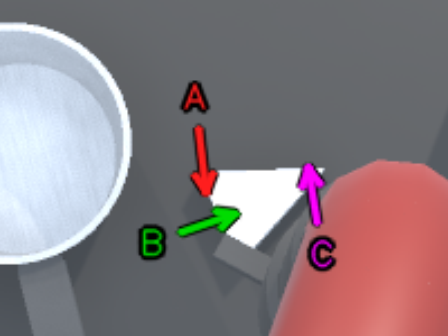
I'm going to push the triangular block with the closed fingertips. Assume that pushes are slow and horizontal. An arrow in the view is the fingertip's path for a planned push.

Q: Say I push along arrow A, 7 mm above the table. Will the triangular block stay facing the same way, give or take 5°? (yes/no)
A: no
